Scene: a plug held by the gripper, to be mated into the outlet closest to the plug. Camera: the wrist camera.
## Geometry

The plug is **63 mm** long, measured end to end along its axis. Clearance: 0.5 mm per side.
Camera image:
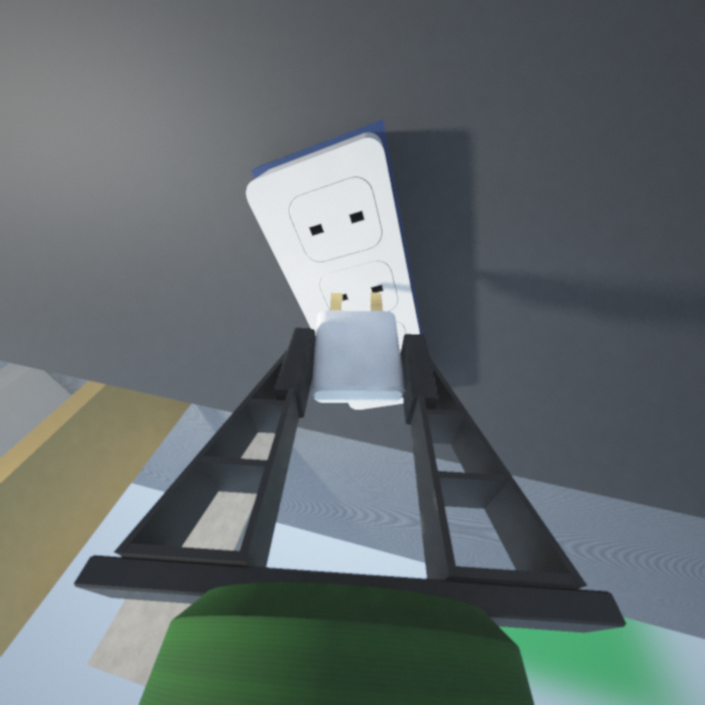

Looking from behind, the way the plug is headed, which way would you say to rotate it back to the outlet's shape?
Counterclockwise.
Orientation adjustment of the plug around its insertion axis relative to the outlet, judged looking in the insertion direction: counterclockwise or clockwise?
counterclockwise
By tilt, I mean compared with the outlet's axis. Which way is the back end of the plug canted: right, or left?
It's canted right.
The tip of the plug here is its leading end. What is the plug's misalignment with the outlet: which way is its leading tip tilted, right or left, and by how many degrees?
Left, 4 degrees
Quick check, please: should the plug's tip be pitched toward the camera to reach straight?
No
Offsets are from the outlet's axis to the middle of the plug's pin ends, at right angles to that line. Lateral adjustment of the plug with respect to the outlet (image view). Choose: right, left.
Right
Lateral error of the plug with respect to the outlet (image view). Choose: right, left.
Left
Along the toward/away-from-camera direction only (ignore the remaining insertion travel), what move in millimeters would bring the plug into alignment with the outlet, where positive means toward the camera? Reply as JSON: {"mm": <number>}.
{"mm": -5.8}
